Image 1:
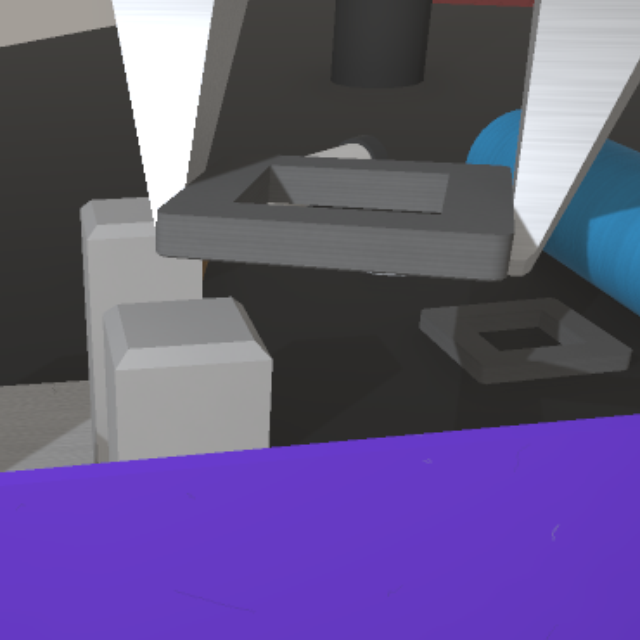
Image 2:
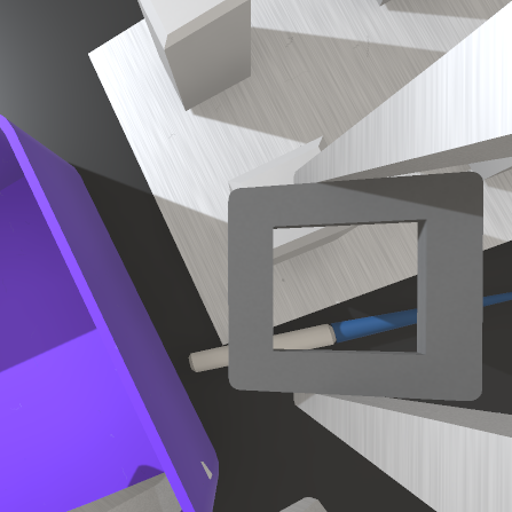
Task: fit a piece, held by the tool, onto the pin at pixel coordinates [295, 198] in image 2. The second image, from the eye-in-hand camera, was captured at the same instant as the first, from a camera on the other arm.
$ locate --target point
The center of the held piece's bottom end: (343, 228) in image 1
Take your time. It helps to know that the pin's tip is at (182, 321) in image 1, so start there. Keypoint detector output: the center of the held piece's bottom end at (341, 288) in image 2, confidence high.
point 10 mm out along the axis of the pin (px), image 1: (182, 249)
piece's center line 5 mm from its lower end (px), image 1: (346, 189)
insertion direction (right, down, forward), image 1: [0.03, 0.86, 0.50]
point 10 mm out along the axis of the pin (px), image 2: (298, 191)
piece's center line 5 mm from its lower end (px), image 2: (346, 288)
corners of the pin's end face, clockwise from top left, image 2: (240, 183), (318, 146), (353, 214), (272, 248)
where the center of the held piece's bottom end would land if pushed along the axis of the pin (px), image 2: (333, 288)
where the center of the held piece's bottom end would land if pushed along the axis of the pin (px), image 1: (336, 314)
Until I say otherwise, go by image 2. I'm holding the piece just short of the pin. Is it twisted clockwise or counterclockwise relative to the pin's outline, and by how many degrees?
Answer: Clockwise, 23 degrees.
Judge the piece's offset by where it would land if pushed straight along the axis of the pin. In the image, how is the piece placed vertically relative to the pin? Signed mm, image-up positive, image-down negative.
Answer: -19.8 mm
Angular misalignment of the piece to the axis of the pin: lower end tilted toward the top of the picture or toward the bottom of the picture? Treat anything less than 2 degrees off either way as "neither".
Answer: neither
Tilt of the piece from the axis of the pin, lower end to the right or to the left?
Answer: left
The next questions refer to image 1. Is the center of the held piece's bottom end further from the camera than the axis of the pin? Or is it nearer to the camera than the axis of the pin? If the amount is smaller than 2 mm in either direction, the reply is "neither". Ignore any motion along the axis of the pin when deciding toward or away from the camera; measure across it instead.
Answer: further
